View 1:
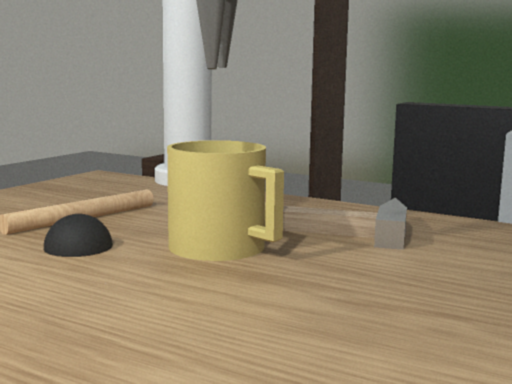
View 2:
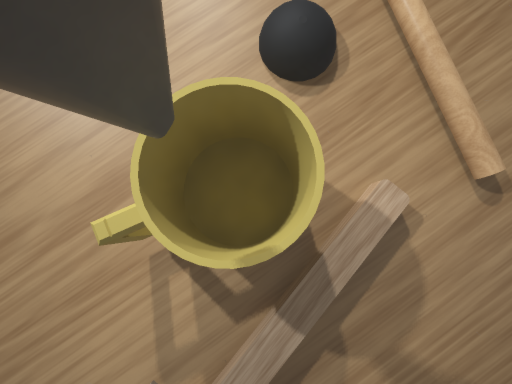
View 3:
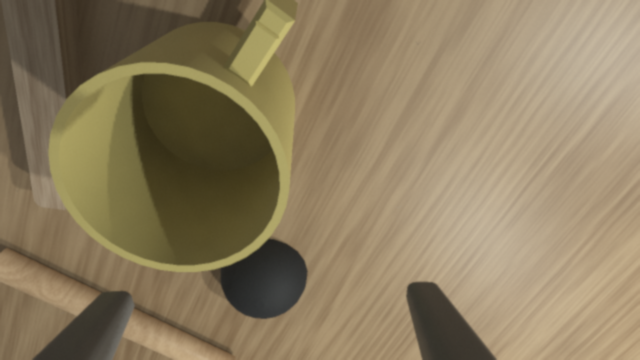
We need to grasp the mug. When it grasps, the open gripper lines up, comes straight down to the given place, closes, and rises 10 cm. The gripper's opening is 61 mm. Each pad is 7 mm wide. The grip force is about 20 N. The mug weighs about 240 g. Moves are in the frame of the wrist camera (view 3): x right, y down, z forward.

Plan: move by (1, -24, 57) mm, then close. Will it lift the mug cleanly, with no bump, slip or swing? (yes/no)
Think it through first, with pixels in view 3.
Open fingertips: (206, 187) and (378, 183)
Their height above the table: 97 mm
Way in: clear.
Between the pads: nothing. They close 7 mm short of it.
Answer: no

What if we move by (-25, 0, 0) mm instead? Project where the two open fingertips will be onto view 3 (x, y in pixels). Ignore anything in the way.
(20, 300) and (295, 292)

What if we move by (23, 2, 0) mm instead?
(238, 310) and (510, 302)

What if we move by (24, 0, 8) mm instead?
(247, 291) and (498, 283)

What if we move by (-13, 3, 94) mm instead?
(197, 247) and (335, 243)

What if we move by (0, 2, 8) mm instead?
(146, 300) and (400, 292)
